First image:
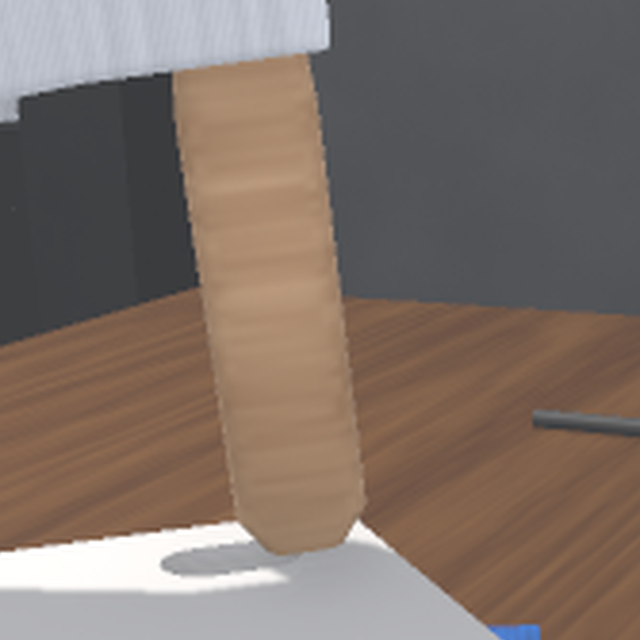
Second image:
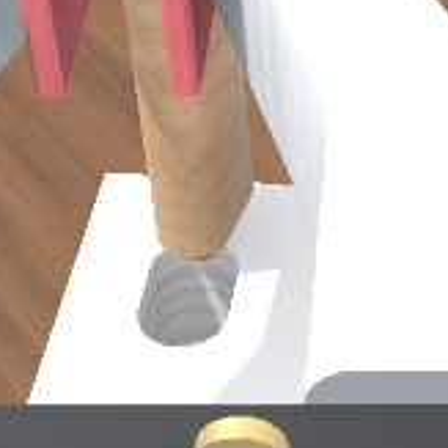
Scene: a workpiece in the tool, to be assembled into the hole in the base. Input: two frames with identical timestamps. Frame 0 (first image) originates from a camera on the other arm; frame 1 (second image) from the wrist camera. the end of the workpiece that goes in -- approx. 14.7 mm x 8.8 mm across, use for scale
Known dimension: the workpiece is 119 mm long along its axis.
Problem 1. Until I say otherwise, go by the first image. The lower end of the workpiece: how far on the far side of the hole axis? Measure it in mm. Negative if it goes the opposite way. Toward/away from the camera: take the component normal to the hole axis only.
1.7
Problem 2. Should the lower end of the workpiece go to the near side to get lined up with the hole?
yes
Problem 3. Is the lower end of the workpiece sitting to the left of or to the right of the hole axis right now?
right
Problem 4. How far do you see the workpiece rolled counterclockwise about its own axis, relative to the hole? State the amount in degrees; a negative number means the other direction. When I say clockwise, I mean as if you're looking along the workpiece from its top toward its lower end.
-14
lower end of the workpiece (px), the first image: (306, 545)
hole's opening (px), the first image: (230, 558)
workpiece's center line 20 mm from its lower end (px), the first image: (282, 371)
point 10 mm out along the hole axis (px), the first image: (225, 472)
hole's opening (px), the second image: (188, 291)
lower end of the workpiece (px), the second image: (208, 231)
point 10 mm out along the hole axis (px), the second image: (185, 225)
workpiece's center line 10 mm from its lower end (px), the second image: (201, 171)
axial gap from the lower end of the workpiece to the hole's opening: 0.5 mm
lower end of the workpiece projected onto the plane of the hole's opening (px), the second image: (208, 234)
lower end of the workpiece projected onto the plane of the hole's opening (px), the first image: (306, 549)
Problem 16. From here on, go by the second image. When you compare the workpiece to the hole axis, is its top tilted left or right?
left
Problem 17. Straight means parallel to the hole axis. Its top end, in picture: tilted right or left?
left
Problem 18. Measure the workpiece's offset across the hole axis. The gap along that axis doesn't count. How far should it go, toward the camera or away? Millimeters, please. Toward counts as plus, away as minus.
+8.4 mm
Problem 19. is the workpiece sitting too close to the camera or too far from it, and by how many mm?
too far from the camera, 8.4 mm
